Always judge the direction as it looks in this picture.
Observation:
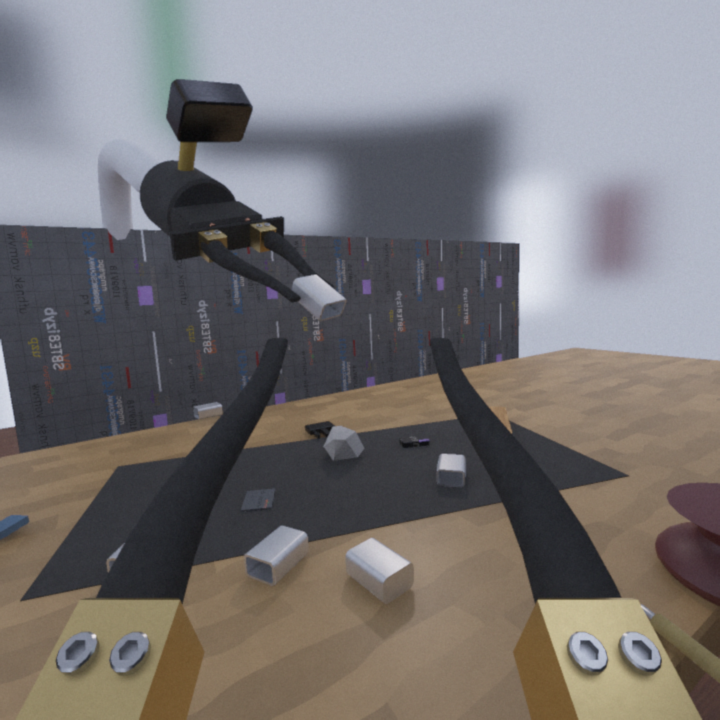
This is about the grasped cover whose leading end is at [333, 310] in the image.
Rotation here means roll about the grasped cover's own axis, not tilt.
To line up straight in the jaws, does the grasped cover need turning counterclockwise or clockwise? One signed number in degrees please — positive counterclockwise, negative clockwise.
6.6
